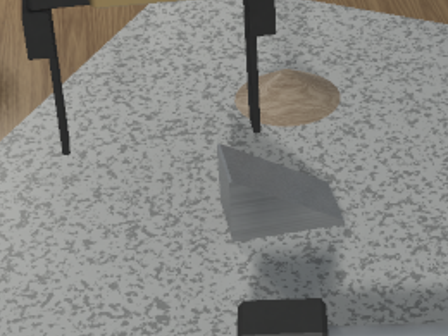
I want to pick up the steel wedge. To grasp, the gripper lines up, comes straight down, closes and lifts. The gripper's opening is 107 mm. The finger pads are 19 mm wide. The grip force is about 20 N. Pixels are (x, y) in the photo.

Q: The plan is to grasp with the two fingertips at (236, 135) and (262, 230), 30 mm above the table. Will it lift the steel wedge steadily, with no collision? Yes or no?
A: Yes
